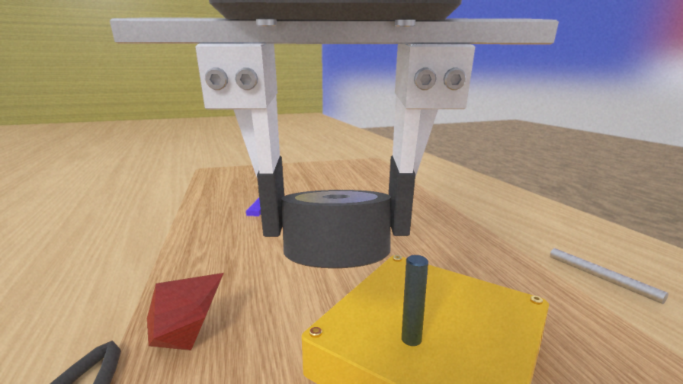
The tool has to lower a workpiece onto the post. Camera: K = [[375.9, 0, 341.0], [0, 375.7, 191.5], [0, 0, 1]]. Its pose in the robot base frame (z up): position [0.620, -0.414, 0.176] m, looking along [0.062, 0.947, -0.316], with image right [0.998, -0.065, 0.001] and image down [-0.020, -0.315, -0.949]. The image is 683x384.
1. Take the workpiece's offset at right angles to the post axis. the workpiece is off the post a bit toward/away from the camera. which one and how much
toward, 11.1 mm
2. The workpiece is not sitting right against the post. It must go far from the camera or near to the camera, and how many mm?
Far from the camera, by 11.1 mm.
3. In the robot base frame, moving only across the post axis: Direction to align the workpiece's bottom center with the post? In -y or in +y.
+y
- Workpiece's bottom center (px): (337, 251)
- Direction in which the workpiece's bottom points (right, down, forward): [0.01, 0.99, 0.13]
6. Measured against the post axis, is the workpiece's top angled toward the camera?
No
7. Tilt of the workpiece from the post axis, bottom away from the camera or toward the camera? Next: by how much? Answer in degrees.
Toward, 11°
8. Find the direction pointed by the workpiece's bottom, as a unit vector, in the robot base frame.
[0.00, -0.19, -0.98]
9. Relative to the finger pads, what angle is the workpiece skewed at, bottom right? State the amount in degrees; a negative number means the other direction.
1
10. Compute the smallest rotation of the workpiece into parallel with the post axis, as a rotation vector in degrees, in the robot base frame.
[11, 0, 0]
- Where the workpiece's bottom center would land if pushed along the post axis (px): (337, 269)
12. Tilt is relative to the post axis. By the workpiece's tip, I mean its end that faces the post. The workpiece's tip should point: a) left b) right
a
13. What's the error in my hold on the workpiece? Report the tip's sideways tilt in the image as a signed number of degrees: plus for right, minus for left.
2°
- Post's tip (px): (417, 259)
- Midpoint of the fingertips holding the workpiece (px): (336, 224)
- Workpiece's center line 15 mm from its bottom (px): (336, 210)
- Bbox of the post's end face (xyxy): [407, 254, 427, 263]
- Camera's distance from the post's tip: 14.9 cm
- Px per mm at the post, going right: 2.7
